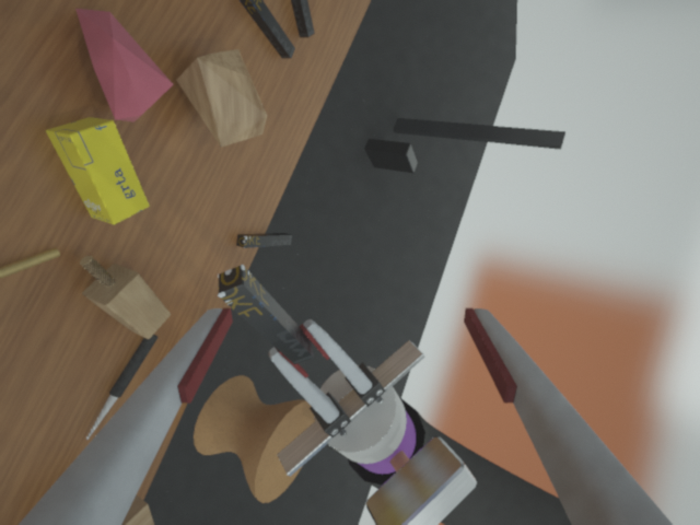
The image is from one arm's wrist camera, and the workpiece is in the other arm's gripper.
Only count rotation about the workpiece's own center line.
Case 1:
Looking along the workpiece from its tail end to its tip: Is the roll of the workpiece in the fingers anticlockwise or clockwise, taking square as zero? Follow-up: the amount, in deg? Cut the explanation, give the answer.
anticlockwise, 23°
